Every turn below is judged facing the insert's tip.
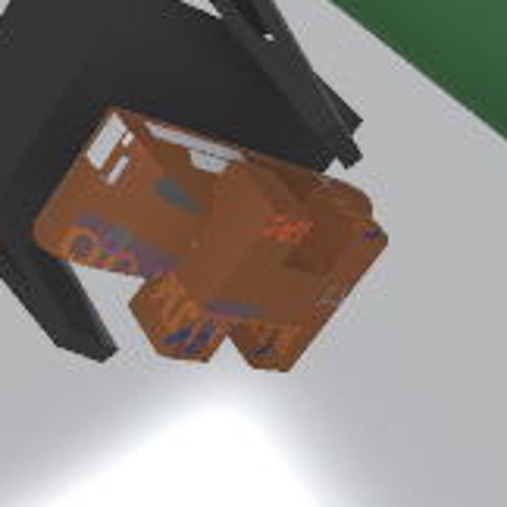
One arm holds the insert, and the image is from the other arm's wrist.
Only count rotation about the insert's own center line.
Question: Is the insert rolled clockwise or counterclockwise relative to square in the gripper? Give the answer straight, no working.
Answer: Counterclockwise
